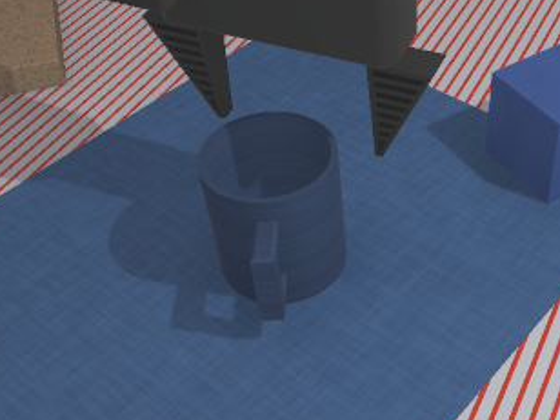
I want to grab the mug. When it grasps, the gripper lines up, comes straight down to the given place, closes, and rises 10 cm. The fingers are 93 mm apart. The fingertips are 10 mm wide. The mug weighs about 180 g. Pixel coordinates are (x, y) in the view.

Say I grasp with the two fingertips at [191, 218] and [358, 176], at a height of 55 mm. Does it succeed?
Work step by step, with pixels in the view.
Way in: clear.
The fingers overlap it by 24 mm from their tips.
Width at the pads: 72 mm
Once gripped, the pads press on it head-on.
Weight: about 180 g
Center of mass: [277, 223], 3 mm horizontally from the middle of where it's gripped
The pads can hold that.
Answer: Yes.
